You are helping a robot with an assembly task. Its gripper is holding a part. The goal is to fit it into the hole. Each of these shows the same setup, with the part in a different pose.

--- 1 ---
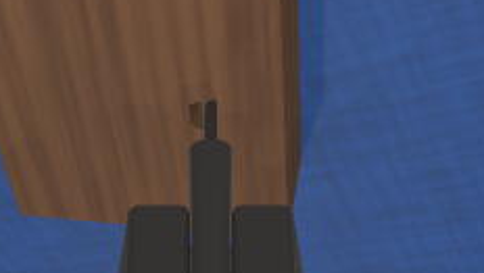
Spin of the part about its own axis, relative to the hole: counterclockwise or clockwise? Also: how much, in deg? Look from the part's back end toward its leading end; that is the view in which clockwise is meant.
5° clockwise

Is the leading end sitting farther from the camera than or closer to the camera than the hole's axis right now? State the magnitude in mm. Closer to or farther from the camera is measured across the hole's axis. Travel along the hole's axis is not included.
9 mm closer

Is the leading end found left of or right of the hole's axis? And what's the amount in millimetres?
2 mm right

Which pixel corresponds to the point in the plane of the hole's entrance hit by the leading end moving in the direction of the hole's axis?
[217, 83]

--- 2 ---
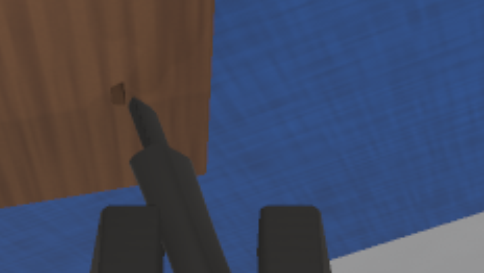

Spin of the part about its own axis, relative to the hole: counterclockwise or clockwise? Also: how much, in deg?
32° counterclockwise

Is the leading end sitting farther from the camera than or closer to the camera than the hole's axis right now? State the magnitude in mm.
1 mm farther

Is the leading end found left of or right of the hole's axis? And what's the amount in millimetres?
3 mm right

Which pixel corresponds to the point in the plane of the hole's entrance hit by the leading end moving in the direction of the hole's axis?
[137, 95]

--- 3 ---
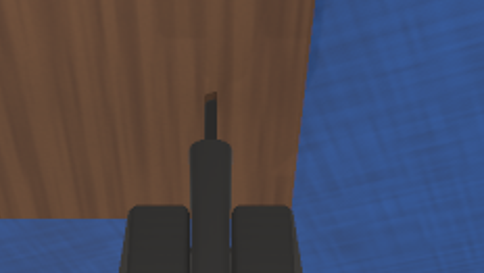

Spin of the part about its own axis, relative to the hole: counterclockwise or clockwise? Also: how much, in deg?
0°

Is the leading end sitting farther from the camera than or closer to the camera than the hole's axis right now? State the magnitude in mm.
0 mm

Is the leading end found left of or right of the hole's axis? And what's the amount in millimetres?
0 mm

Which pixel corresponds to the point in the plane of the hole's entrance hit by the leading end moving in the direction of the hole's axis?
[210, 105]

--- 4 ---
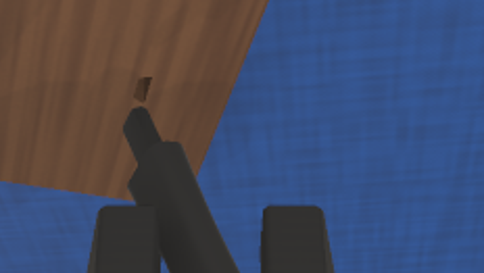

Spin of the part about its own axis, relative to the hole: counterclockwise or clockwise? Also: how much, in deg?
13° clockwise

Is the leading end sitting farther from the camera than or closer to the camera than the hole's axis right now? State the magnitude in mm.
4 mm closer

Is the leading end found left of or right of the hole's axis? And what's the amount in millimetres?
1 mm left

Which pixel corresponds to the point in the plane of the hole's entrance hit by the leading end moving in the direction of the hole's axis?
[134, 74]

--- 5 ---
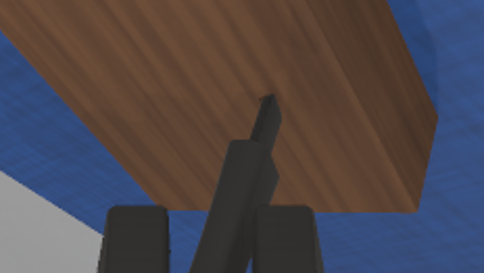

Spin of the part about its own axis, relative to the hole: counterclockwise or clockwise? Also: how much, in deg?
10° clockwise

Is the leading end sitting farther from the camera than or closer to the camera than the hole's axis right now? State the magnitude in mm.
3 mm closer

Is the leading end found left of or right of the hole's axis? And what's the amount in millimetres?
0 mm

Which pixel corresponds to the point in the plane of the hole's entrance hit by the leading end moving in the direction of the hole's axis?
[275, 97]

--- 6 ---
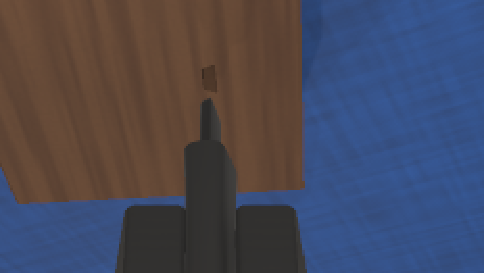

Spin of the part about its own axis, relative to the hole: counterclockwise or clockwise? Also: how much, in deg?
11° counterclockwise

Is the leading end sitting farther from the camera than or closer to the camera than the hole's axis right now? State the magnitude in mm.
2 mm farther

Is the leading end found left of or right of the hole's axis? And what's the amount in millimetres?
0 mm

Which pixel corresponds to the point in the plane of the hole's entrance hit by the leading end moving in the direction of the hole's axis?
[210, 86]

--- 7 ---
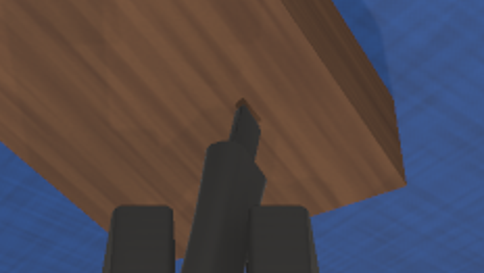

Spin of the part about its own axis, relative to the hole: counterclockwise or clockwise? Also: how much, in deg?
1° counterclockwise

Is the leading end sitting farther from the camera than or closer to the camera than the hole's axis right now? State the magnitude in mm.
0 mm

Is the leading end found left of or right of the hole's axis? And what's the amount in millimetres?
0 mm

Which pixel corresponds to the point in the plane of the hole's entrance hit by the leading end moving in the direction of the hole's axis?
[247, 111]

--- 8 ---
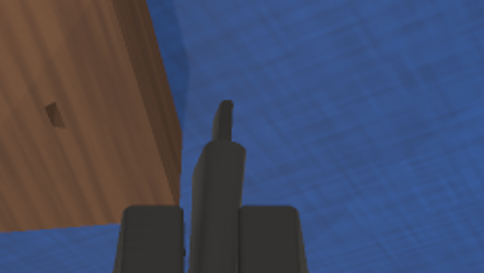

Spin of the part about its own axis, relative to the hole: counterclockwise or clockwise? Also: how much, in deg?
25° clockwise

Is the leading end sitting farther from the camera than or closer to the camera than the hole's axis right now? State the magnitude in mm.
8 mm closer

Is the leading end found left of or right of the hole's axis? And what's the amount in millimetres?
28 mm right

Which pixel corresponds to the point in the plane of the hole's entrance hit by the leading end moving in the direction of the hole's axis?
[222, 100]
